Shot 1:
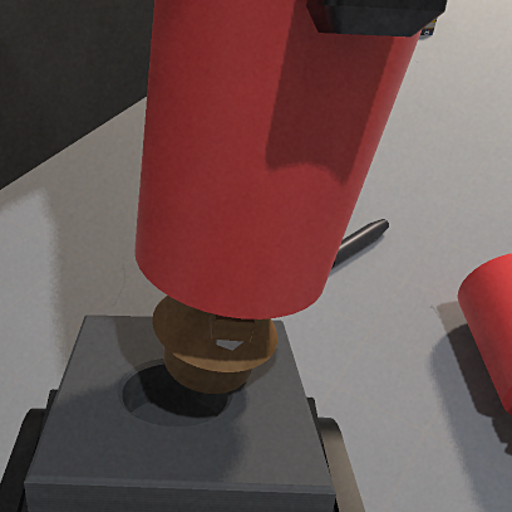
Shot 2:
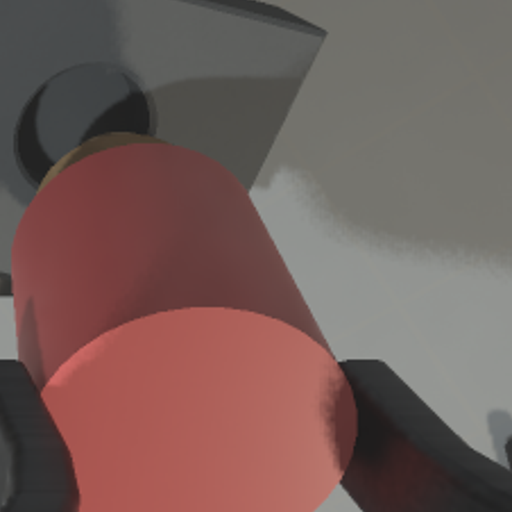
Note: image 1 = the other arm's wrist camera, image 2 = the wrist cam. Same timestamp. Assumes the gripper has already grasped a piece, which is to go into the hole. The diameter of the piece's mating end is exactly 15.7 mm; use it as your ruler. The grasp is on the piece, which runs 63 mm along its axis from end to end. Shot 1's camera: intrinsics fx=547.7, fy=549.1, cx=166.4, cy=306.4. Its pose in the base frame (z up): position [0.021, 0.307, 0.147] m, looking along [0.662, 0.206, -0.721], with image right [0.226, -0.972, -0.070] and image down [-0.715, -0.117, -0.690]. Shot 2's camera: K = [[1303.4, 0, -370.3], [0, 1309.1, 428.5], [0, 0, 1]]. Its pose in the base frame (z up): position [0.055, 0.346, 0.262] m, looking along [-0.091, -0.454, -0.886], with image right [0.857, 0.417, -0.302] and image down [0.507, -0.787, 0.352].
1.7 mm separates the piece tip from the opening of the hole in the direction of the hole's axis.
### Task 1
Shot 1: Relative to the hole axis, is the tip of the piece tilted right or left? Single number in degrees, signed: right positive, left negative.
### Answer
-7
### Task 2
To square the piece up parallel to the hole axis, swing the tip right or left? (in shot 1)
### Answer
Right
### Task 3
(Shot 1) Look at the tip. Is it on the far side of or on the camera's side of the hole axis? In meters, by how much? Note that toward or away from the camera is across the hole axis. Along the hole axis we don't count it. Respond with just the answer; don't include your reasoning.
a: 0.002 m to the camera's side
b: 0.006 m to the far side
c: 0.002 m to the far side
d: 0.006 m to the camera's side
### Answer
b
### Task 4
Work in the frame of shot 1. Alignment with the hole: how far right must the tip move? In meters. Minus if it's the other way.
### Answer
-0.005
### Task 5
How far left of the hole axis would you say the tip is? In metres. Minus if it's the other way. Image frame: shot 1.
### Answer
-0.005
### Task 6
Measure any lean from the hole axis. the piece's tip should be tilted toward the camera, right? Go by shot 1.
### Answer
yes
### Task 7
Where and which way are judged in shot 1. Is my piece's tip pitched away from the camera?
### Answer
Yes.
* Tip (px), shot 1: [206, 362]
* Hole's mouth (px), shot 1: [175, 389]
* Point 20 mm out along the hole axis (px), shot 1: [177, 280]
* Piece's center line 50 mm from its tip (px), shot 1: [274, 61]
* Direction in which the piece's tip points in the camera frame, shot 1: [-0.12, 0.79, 0.60]
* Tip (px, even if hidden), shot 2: [112, 184]
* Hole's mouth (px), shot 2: [85, 133]
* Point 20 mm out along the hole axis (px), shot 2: [134, 183]
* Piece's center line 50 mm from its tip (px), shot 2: [166, 374]
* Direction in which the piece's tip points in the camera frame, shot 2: [0.18, -0.56, 0.81]
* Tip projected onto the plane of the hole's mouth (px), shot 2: [108, 180]
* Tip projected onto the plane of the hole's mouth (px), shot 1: [206, 370]
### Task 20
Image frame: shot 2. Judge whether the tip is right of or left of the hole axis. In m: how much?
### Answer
Right, 0.004 m
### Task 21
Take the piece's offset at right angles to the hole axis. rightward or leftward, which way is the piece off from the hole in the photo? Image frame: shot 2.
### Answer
rightward
